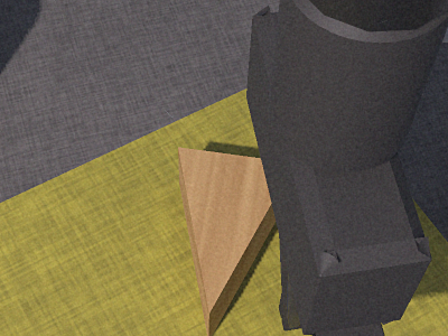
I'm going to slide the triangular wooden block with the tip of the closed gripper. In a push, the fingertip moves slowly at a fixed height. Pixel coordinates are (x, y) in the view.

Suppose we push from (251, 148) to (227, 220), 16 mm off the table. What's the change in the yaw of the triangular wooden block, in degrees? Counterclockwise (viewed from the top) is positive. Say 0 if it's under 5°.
0
